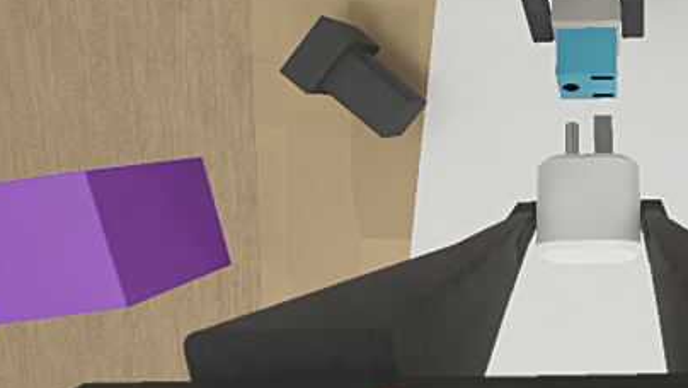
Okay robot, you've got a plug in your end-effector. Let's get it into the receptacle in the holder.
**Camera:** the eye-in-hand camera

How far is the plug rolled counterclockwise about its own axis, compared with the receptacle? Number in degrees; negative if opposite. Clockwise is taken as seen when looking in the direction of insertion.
0
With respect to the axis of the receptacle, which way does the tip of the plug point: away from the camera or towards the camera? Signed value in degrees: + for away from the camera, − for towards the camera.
0
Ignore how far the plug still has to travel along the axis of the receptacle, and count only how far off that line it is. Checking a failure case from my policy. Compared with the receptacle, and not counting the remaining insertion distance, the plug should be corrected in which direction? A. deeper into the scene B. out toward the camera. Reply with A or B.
B
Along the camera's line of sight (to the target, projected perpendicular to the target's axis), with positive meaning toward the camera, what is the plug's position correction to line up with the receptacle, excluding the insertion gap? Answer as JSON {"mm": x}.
{"mm": 5.8}
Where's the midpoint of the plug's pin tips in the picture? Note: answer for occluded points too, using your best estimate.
(588, 123)
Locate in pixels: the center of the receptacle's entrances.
(587, 87)
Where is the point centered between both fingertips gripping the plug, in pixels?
(589, 210)
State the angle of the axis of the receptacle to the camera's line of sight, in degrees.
62
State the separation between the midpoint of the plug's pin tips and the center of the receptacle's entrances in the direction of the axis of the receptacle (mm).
10.9
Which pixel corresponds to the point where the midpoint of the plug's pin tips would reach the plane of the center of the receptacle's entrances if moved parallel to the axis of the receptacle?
(588, 95)
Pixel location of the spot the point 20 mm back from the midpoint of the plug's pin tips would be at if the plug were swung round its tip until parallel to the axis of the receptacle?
(589, 177)
